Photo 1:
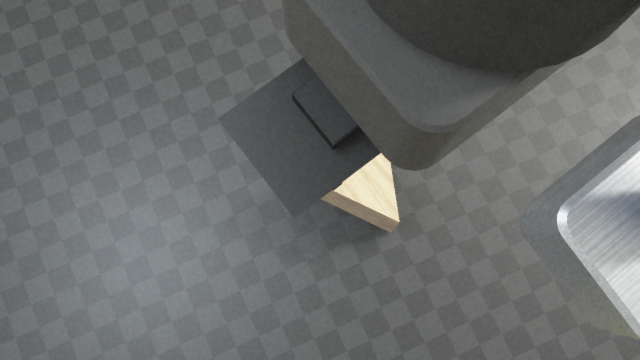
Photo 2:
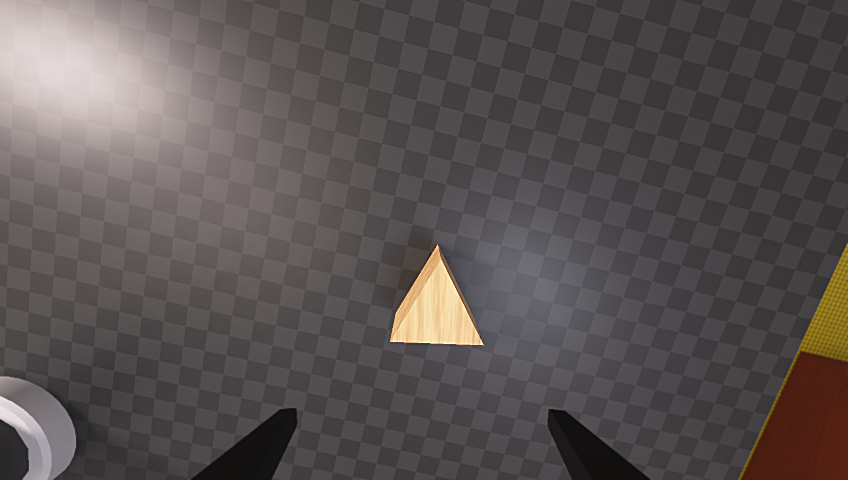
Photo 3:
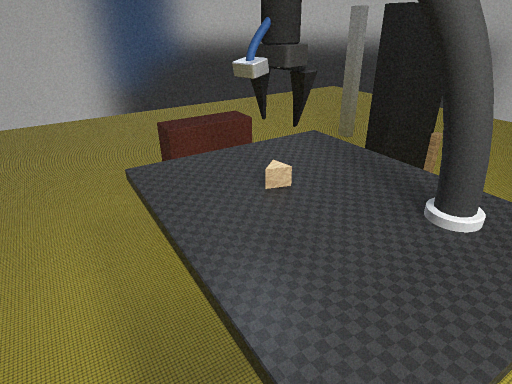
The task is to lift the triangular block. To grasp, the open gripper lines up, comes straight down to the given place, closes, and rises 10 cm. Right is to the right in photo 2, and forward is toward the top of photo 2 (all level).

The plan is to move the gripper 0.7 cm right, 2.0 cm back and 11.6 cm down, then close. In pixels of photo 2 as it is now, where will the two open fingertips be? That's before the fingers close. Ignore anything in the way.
(375, 321) and (492, 322)

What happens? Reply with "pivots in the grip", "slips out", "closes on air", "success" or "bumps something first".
success

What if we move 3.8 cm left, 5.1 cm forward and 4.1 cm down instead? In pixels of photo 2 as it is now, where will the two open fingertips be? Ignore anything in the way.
(229, 227) and (422, 228)
